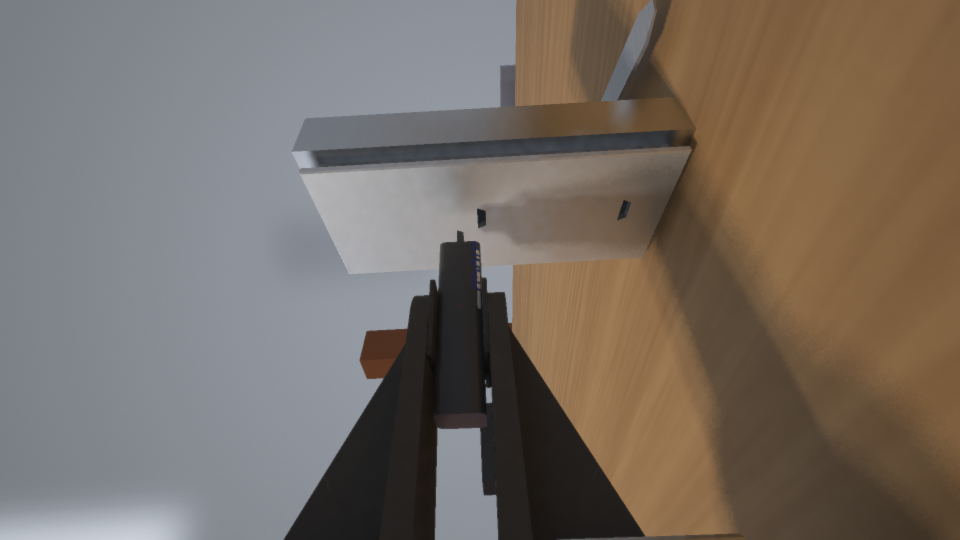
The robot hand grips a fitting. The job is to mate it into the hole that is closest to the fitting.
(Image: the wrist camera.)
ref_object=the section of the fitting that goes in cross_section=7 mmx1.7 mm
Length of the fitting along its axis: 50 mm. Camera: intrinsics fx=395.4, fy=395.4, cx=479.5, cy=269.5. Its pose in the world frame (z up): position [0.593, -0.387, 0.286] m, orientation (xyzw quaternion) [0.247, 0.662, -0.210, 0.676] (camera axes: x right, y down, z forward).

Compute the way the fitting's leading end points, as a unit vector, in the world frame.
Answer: [-0.03, -1.00, -0.02]
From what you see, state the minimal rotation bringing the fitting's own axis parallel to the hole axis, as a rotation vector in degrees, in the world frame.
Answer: [-1, 0, 2]
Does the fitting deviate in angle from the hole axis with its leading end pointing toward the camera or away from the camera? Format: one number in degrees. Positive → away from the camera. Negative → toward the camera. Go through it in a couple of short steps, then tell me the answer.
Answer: If it were straight, the fitting would be seen about 48° from end-on
It's seen about 50° from end-on
Its rear end leans 50 - 48 = 2° away from the camera, so its leading end points toward the camera
So: -2
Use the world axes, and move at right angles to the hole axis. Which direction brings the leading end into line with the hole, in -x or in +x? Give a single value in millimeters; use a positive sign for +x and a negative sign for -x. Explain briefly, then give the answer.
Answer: Move right ≈ 6.1 mm, along [0.02, 0.00, -1.00]
Move away from the camera ≈ -0.6 mm, along [1.00, 0.00, 0.02]
x: 6.1 × 0.02 + -0.6 × 1.0 = -0.5 mm
So: -0.5
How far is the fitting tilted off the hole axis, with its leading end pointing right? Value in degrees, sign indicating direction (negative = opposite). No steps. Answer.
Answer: +1
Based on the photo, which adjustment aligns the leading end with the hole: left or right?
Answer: Right
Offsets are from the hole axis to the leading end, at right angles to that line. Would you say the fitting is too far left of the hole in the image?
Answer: Yes
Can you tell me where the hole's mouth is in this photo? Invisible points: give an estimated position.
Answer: [481, 218]
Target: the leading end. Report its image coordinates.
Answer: [461, 238]
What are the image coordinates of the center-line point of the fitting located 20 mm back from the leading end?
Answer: [461, 298]
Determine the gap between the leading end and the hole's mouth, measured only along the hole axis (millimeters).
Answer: 6.9
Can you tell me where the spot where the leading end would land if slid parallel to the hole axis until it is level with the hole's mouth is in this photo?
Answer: [460, 220]
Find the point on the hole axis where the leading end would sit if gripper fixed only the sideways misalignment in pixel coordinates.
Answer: [482, 235]
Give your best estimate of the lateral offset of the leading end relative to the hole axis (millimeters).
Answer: 6.1
